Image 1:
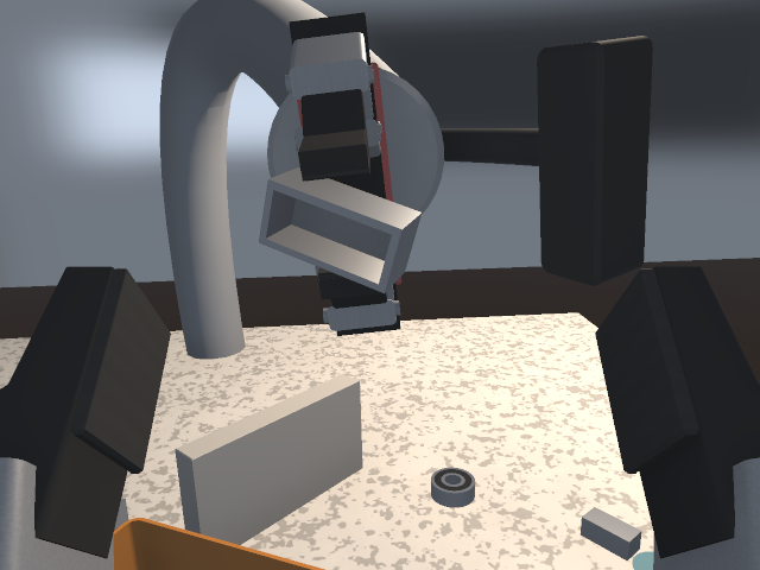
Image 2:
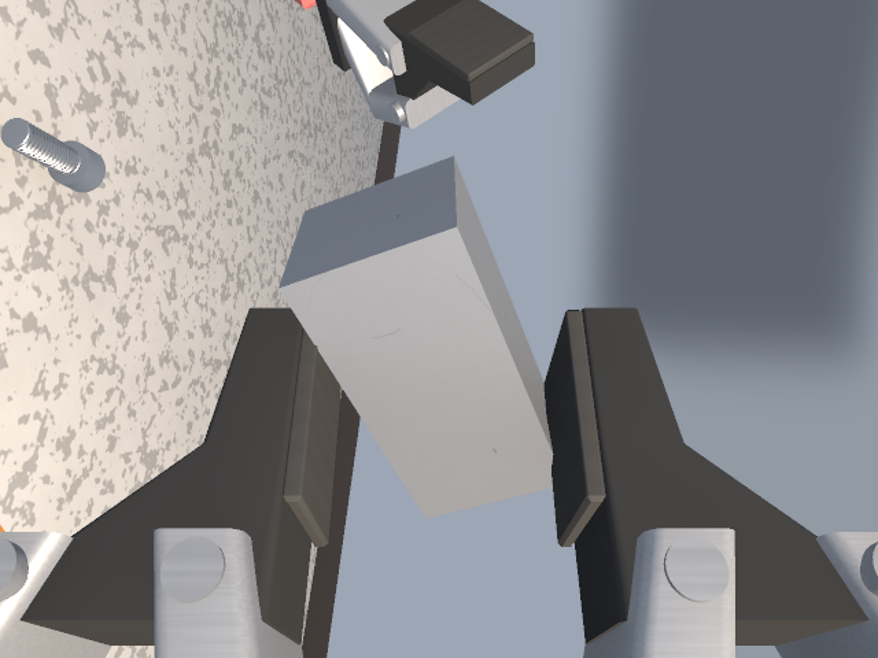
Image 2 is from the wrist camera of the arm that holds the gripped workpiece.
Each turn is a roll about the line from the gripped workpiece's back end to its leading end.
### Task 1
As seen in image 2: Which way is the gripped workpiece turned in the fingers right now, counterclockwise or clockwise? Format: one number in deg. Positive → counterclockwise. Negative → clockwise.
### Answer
21
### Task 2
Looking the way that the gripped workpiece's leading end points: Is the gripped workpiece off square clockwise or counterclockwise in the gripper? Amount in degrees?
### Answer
21 degrees counterclockwise
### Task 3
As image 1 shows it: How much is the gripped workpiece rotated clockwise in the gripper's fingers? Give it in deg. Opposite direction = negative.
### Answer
21
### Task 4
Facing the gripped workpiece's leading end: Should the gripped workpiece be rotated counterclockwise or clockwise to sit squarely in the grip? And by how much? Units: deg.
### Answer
21 degrees counterclockwise
